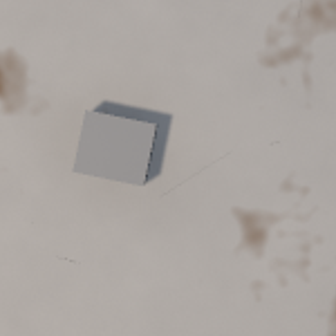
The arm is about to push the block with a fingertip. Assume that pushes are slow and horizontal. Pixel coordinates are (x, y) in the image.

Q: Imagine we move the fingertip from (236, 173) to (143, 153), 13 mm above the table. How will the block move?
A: It slides along with almost no turn.
